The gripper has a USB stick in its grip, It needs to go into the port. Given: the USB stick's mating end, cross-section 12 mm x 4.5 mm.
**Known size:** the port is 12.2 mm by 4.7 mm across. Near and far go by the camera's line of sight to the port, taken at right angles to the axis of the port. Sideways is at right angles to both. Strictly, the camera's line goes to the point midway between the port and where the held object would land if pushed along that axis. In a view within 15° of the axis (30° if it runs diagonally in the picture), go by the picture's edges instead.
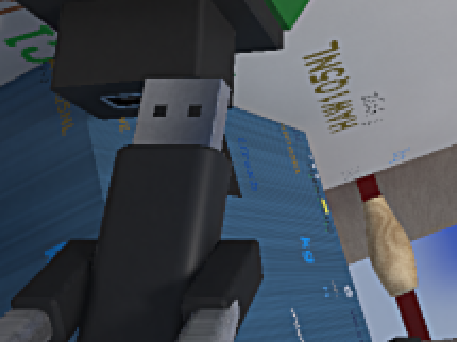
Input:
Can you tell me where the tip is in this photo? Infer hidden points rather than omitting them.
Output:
(188, 82)
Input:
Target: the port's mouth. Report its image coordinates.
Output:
(146, 99)
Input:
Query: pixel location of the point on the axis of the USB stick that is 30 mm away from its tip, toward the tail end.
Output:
(154, 275)
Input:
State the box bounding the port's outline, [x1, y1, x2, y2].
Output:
[104, 91, 187, 106]
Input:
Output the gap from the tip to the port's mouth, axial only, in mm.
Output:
1.8 mm
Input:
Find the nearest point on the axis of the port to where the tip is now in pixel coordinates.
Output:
(146, 109)
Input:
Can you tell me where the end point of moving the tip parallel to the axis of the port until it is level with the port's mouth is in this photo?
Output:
(189, 72)
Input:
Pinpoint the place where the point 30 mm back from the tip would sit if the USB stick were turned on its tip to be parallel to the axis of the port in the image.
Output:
(177, 276)
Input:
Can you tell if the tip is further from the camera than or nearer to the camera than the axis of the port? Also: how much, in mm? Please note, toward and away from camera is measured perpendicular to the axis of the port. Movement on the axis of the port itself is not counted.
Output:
nearer, 14.0 mm
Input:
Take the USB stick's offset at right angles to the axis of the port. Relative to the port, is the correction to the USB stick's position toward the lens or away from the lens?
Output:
Away from the lens
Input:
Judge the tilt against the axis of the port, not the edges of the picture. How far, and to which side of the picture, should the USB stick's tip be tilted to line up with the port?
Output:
5.9° to the left
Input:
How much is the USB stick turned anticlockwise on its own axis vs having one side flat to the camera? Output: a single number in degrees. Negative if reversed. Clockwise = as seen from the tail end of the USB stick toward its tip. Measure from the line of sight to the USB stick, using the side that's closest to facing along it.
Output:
23.8
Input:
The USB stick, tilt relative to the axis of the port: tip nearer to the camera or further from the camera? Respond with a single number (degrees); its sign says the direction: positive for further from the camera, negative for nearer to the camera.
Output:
1.7
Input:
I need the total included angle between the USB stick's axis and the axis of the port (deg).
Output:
6.1°
